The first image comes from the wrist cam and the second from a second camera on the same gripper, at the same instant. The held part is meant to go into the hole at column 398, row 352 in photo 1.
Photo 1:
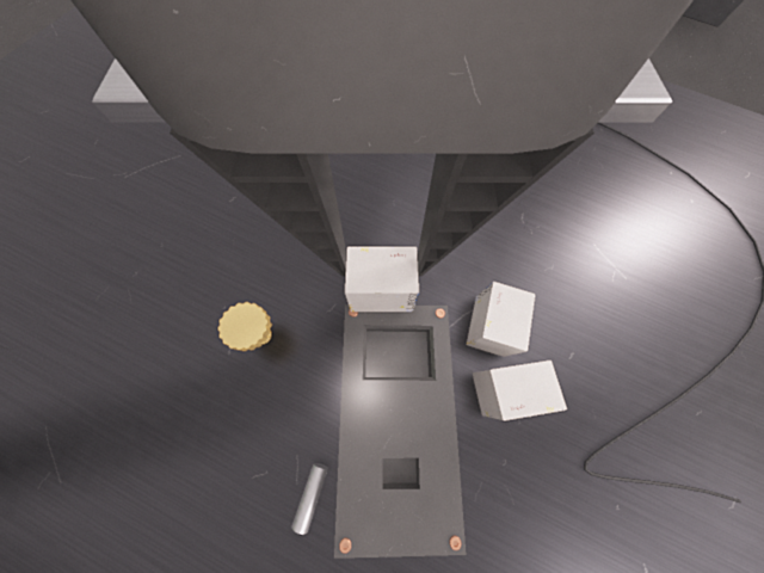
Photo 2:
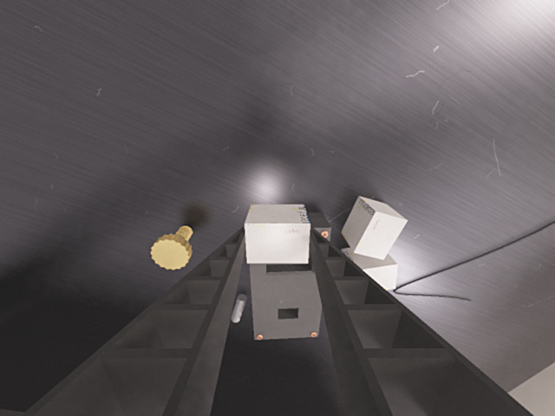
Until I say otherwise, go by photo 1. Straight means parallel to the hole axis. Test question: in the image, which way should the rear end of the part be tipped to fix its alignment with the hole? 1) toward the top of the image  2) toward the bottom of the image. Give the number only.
2
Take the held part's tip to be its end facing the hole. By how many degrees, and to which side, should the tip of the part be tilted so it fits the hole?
2.9° to the left
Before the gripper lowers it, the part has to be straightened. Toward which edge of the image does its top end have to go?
Right
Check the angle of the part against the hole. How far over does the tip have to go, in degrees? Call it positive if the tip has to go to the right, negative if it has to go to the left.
-2.9°
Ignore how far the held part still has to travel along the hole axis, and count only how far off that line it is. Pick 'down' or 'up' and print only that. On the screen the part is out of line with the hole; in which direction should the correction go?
down
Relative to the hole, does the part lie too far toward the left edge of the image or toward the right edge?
It lies too far toward the left edge.
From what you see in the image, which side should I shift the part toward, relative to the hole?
The right
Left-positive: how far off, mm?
10.9 mm
